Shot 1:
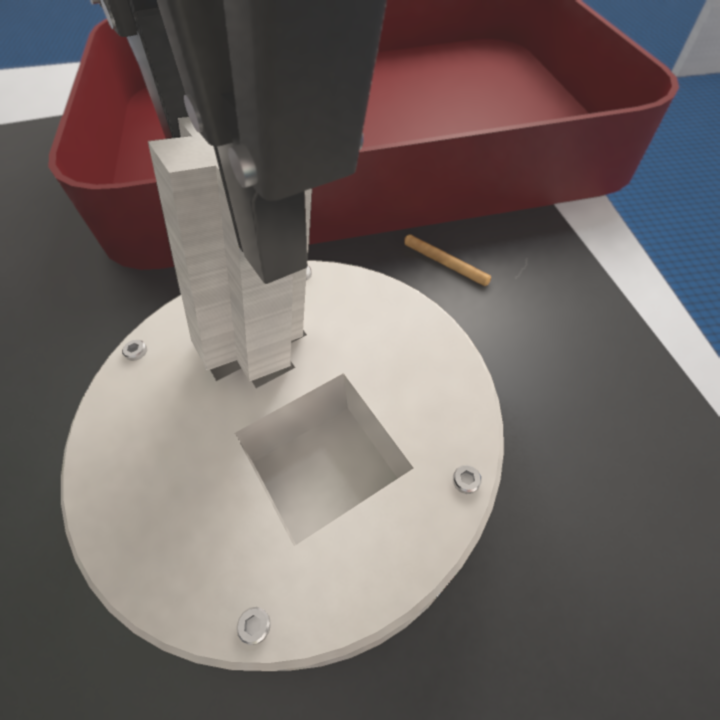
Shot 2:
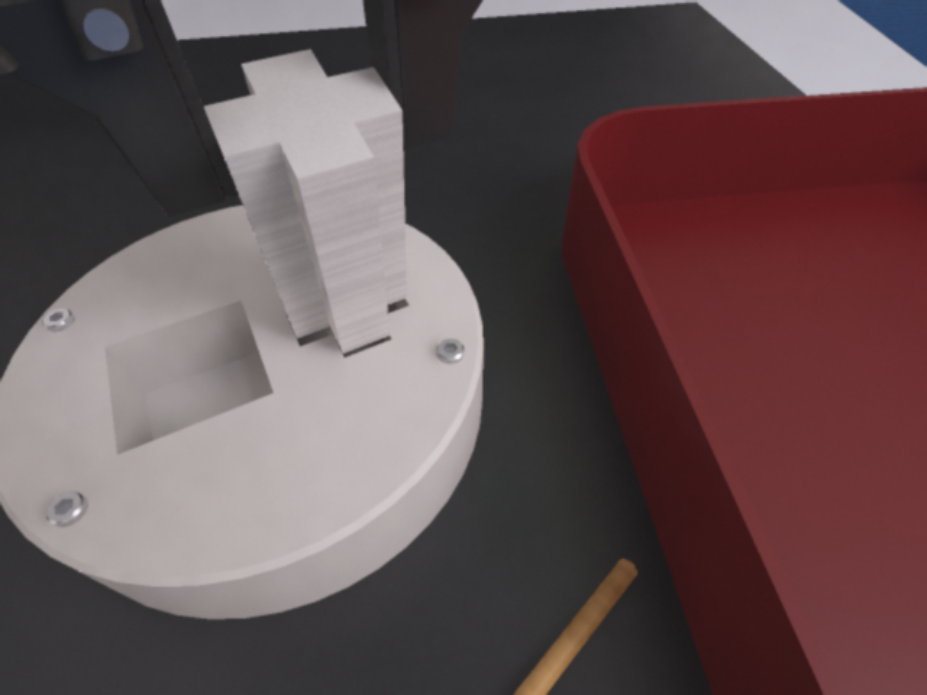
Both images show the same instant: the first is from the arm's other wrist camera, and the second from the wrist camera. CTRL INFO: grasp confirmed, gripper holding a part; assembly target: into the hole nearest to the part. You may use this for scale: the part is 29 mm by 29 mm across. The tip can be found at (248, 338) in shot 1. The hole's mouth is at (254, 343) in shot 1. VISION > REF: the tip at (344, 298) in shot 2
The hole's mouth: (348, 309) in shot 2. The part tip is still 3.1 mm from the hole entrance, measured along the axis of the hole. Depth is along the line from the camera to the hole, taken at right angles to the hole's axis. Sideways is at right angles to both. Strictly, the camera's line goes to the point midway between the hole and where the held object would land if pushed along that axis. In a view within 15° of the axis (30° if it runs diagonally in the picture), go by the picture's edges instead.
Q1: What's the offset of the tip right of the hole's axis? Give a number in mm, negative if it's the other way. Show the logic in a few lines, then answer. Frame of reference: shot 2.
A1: Tip at (344, 298), hole at (348, 309)
Gap along the axis ≈ 3.1 mm
Pushed straight in, it lands at (346, 307)
Its miss has a component of 0.5 px left
Scale that way ≈ 3.95 px/mm
Offset = 0.5 / 3.95 = 0.1 mm
Answer: -0.1
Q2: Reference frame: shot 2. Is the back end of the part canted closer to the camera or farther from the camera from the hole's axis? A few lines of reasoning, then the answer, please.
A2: Tip at (344, 298)
50 mm back along its center line: (310, 136)
If it were straight, that would be at (292, 105)
The difference has a component of 28.1 px closer to the camera
At about 2.81 px/mm, that's 28.1 / 2.81 = 10.0 mm
Its back end leans asin(10.0 / 50) = 12° that way, so its tip points farther from the camera
Answer: Closer
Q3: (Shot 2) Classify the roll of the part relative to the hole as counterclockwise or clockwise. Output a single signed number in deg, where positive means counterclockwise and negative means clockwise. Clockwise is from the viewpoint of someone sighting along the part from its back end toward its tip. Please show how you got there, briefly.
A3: Across its tip, its midline runs from (288, 318) to (397, 279)
Matched to the hole, that would run from (288, 318) to (397, 279)
So it's rolled about 0°
Answer: 0
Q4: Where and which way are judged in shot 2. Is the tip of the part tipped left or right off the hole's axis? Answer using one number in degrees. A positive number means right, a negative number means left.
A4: -2
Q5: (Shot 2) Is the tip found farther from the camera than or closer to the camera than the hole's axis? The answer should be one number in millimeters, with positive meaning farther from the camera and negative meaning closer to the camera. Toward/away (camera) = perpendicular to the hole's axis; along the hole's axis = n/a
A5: 1.0
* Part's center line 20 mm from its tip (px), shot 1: (244, 285)
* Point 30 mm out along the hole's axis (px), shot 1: (225, 269)
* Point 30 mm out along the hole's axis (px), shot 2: (322, 213)
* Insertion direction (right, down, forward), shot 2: [0.01, 0.63, 0.77]
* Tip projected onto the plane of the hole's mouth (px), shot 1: (250, 344)
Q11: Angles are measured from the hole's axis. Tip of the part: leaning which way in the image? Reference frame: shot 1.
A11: Left
